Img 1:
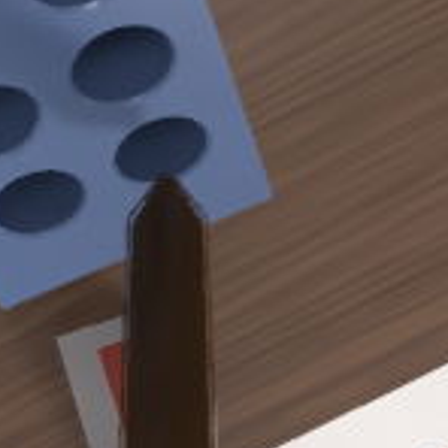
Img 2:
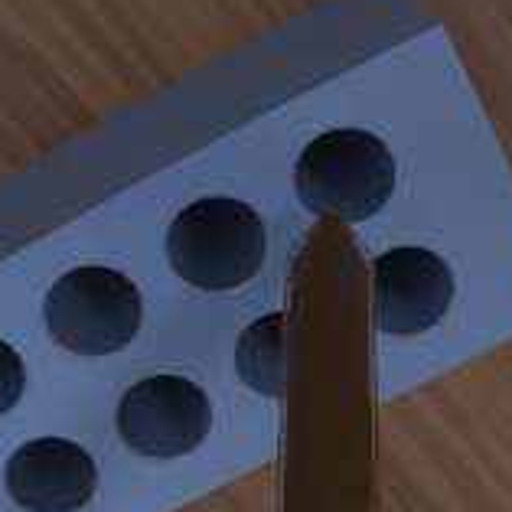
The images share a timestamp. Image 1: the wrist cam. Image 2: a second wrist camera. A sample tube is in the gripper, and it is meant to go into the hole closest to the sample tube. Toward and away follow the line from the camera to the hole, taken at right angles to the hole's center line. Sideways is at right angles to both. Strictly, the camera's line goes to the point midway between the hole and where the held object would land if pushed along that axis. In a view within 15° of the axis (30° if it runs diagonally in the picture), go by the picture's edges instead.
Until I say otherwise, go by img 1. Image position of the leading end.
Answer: (167, 180)
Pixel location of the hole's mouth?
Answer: (162, 152)
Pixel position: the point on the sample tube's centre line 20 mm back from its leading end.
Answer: (167, 273)
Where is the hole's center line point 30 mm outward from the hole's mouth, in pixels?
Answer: (224, 308)
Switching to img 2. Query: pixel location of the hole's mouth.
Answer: (345, 178)
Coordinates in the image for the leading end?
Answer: (330, 216)
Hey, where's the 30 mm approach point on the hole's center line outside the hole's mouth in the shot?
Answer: (383, 257)
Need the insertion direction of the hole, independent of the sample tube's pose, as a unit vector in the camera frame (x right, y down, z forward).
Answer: [-0.15, -0.52, 0.84]
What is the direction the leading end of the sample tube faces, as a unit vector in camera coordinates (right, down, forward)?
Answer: [0.00, -0.77, 0.64]
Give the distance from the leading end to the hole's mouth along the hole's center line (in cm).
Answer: 0.9
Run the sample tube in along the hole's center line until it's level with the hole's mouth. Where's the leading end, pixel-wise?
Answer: (321, 195)
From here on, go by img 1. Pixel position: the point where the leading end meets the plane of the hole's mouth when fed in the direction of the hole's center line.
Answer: (150, 138)
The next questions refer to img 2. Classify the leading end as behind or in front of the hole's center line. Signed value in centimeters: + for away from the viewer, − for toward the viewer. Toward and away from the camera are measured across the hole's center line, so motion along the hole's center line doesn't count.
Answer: 0.1
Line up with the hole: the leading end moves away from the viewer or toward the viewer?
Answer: toward
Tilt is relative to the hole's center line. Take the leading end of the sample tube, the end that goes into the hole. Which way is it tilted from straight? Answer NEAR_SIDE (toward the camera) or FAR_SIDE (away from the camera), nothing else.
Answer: NEAR_SIDE
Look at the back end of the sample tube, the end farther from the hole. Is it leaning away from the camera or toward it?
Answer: Away
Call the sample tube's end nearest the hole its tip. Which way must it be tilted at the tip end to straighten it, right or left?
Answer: left
